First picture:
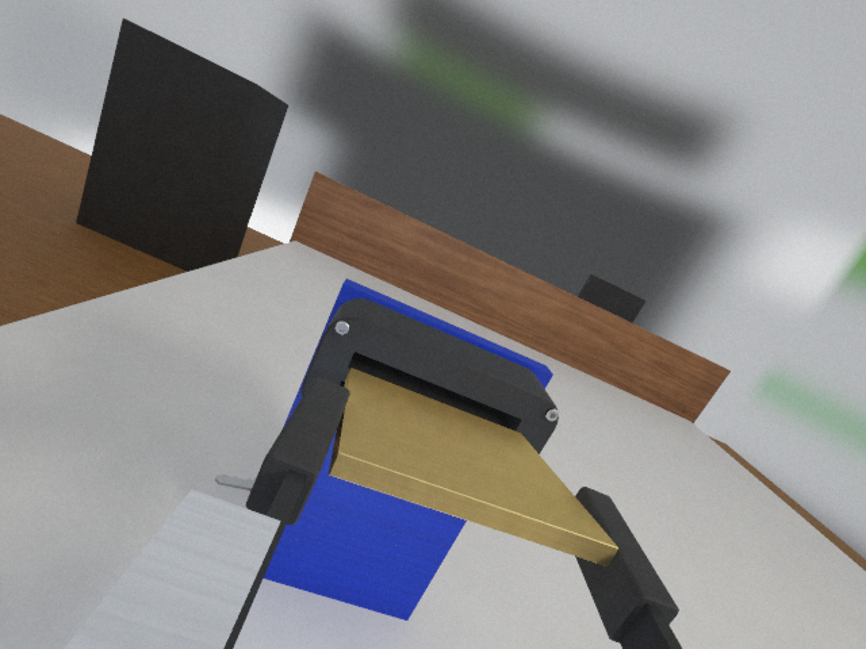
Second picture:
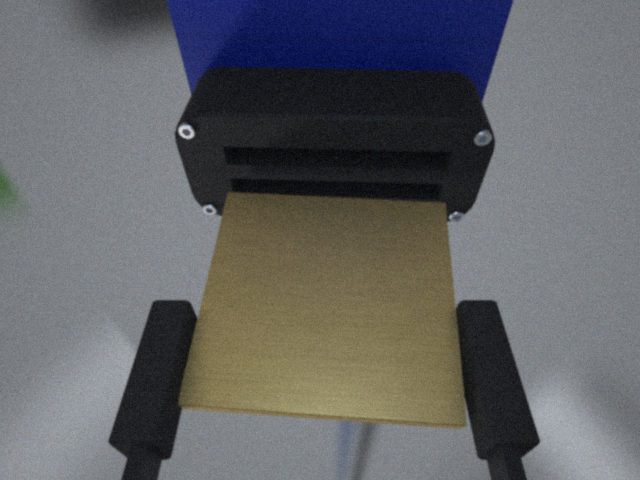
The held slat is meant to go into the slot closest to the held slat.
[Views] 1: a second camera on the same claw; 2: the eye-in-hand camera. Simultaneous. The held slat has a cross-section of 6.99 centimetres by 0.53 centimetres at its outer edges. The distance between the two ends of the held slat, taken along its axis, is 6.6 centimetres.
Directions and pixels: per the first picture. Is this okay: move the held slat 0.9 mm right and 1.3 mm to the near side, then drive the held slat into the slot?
No. Swing the held slat's rear end 7 degrees left and 7 degrees to the far side, pivoting on its leading end. Then make that move, and guide it straight in.
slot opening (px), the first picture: (437, 394)
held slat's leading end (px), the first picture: (436, 408)
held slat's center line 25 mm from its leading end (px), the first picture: (449, 436)
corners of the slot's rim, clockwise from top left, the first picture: (354, 351), (522, 419), (513, 434), (347, 367)
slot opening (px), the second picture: (335, 189)
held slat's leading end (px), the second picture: (335, 202)
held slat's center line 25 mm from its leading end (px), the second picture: (330, 269)
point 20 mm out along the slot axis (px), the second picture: (334, 232)
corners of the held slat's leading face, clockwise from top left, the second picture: (227, 191), (445, 202), (441, 212), (231, 201)
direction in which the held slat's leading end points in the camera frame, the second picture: [0.07, -0.85, 0.52]
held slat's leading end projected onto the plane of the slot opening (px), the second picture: (336, 185)
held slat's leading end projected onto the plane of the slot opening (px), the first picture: (435, 398)
